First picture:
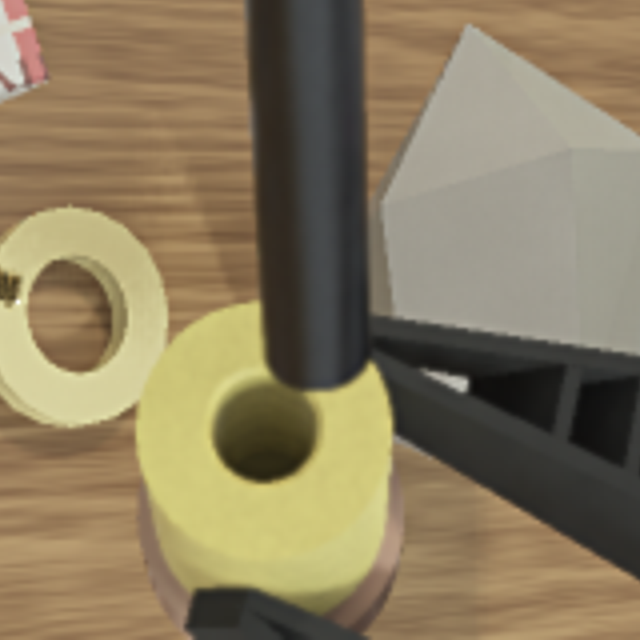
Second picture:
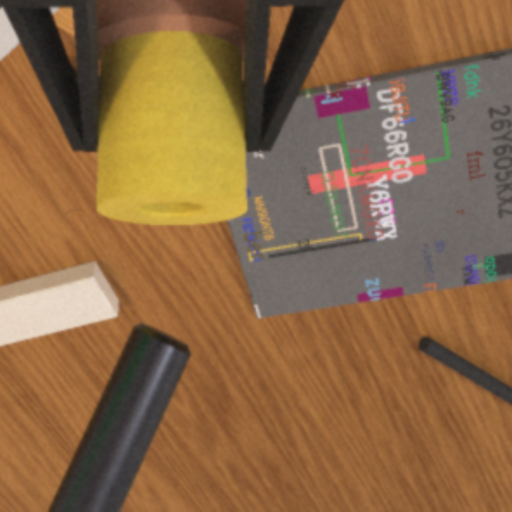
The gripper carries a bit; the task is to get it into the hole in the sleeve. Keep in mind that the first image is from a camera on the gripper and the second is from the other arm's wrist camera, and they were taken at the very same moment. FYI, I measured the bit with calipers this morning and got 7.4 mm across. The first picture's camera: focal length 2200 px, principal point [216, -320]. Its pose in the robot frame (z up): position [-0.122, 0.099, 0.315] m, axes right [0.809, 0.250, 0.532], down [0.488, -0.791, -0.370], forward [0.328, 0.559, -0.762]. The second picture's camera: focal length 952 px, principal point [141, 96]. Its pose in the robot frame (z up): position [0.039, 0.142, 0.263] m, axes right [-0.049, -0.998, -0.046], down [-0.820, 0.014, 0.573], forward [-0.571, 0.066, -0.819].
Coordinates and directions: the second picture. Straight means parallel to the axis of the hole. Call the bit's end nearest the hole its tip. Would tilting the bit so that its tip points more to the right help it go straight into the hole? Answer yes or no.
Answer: no

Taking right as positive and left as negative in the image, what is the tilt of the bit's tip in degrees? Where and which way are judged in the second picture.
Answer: 25°

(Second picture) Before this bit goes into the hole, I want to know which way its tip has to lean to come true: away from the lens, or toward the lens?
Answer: Away from the lens

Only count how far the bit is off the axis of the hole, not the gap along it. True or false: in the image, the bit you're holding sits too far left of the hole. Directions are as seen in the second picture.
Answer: True

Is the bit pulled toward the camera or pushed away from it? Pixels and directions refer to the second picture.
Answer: pulled

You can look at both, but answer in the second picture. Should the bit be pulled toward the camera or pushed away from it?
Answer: pushed
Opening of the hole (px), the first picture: [263, 426]
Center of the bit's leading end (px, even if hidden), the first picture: [317, 359]
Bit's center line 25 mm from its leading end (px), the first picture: [306, 59]
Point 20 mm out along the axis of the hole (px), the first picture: [255, 331]
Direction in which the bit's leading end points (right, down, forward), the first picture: [0.05, 0.89, 0.46]
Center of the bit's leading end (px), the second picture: [165, 334]
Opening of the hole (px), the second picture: [171, 209]
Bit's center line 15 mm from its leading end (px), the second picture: [108, 458]
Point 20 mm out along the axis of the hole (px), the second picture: [172, 378]
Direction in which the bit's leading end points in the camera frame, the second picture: [0.43, -0.89, 0.15]
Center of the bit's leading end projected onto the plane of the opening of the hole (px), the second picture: [165, 202]
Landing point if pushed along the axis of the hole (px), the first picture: [318, 430]

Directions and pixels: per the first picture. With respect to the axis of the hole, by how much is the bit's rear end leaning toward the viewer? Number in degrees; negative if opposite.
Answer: -27
